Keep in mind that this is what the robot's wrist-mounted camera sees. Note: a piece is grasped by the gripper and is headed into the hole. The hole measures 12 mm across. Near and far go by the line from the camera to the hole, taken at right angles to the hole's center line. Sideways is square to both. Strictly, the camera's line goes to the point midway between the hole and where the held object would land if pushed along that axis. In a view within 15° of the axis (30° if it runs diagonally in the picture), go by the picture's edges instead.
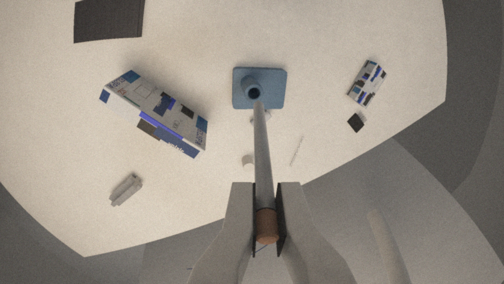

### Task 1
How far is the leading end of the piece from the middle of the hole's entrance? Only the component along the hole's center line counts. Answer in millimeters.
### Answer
Unclear from this far: roughly 9 to 30 mm. A closer look would help.

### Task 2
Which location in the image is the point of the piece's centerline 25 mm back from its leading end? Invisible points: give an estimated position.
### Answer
(259,112)

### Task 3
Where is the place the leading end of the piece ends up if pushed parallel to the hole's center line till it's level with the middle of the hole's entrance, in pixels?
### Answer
(255,96)

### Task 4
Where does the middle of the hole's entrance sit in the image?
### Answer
(254,93)

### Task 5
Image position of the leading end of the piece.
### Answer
(258,100)

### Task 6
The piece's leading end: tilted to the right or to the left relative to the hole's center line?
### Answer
Right

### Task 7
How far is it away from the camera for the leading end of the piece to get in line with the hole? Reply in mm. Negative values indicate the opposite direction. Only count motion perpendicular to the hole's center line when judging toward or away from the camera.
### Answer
-3.0

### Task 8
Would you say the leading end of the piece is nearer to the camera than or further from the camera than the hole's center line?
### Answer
Further
